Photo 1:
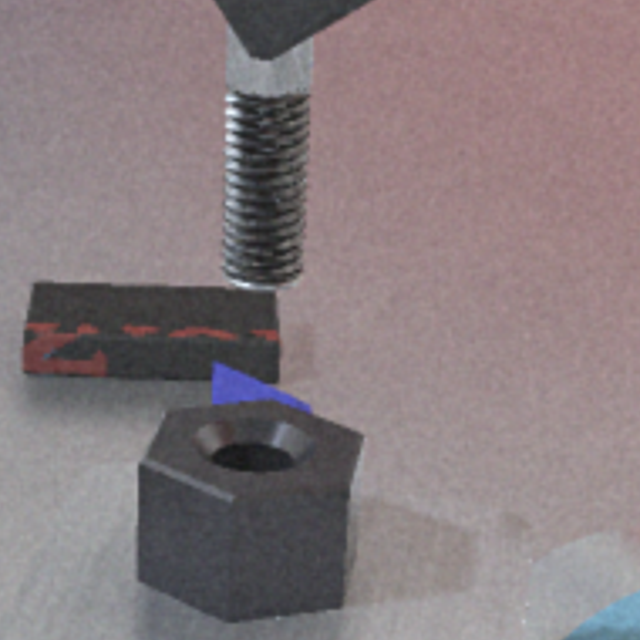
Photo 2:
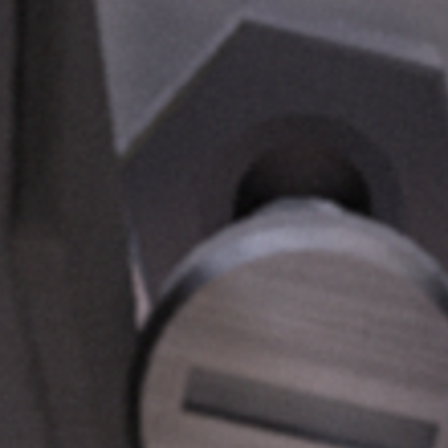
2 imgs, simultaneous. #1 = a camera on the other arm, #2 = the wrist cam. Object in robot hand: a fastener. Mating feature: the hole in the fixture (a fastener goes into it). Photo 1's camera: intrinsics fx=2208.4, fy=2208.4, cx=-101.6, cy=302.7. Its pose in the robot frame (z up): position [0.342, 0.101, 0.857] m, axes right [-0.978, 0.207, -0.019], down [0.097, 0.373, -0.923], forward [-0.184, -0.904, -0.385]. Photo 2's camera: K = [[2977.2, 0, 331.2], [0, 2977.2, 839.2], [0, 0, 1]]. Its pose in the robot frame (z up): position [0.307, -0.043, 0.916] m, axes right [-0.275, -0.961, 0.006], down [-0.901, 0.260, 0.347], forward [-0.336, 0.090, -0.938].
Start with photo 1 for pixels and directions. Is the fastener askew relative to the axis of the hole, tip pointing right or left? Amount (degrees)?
1° right
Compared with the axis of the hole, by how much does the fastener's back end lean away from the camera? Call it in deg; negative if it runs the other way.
1
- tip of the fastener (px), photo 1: [262, 277]
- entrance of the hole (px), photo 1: [253, 444]
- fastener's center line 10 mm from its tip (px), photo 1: [266, 143]
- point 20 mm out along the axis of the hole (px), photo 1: [265, 187]
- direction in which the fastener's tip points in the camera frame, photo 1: [0.03, 0.93, 0.37]
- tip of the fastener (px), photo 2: [301, 272]
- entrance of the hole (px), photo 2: [302, 219]
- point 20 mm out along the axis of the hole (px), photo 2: [300, 300]
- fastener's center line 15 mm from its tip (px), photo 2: [305, 340]
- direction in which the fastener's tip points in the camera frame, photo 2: [-0.02, -0.34, 0.94]
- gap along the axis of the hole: 13.2 mm
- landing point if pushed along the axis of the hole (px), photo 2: [302, 221]
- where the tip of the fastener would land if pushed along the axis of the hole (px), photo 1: [254, 444]
